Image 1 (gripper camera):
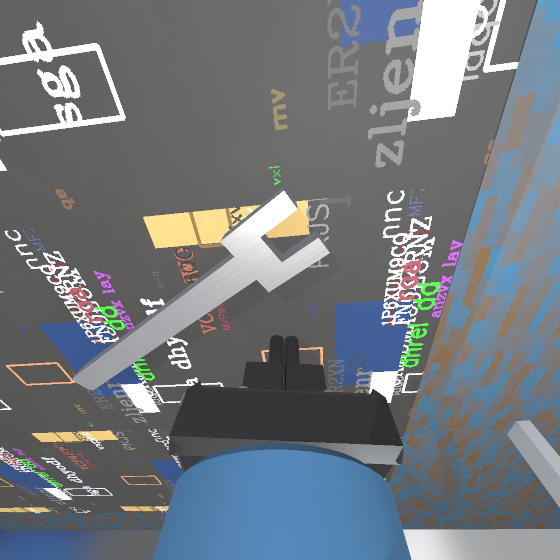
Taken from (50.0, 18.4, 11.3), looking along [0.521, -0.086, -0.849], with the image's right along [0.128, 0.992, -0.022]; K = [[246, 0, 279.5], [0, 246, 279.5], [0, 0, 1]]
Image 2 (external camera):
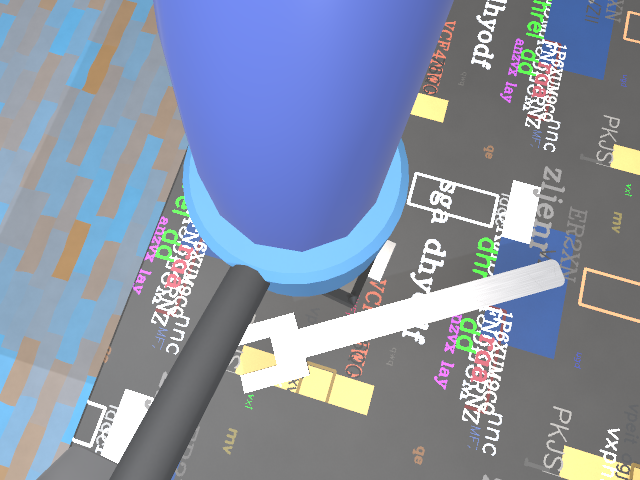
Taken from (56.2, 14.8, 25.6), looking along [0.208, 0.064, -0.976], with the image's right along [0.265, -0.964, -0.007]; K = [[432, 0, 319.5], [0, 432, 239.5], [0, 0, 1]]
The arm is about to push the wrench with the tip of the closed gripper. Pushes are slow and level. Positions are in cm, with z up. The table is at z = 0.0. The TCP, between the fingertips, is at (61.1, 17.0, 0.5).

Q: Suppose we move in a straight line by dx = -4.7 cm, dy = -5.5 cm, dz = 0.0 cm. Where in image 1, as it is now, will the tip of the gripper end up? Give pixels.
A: (170, 286)

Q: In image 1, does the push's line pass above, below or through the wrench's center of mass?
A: Above it

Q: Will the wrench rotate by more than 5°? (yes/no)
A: yes
